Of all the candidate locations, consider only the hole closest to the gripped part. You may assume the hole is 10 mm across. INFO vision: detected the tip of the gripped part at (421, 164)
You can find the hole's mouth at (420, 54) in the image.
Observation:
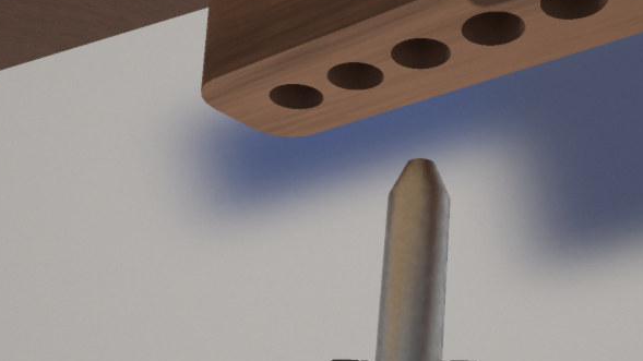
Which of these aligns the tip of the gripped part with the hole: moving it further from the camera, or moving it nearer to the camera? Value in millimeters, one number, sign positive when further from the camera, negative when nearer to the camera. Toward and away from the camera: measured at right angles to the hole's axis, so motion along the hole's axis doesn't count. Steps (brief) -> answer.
Leading end at (421, 164), hole at (420, 54)
Gap along the axis ≈ 21.1 mm
Pushed straight in, it lands at (421, 44)
Its miss has a component of 9.4 px nearer to the camera
Scale that way ≈ 3.17 px/mm
Offset = 9.4 / 3.17 = 3.0 mm
So: 3.0
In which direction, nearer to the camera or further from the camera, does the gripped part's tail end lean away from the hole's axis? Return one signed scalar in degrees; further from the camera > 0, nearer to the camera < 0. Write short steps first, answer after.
If it were straight, the gripped part would be seen about 67° from end-on
It's seen about 65° from end-on
Its tail end leans 67 - 65 = 2° nearer to the camera, so its leading end points further from the camera
So: -2
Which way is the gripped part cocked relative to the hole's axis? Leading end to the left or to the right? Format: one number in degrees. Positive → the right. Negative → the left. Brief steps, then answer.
Leading end at (421, 164)
20 mm back along its center line: (413, 288)
If it were straight, that would be at (421, 290)
The difference has a component of 8.1 px to the left
At about 6.85 px/mm, that's 8.1 / 6.85 = 1.2 mm
Its tail end leans asin(1.2 / 20) = 3° that way, so its leading end points to the right
So: 3
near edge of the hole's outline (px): (420, 38)
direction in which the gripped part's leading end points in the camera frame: [0.07, -0.93, 0.36]
